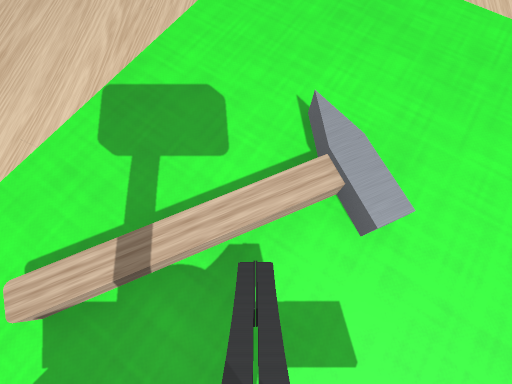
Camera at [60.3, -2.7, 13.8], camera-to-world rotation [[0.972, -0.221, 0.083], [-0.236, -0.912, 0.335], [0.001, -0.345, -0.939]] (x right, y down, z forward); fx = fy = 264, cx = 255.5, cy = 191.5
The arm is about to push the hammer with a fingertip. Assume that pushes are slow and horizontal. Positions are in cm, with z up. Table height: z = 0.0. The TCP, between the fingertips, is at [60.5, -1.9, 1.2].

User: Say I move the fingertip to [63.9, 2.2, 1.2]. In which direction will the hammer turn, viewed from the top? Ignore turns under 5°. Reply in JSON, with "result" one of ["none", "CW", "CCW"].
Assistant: {"result": "CW"}
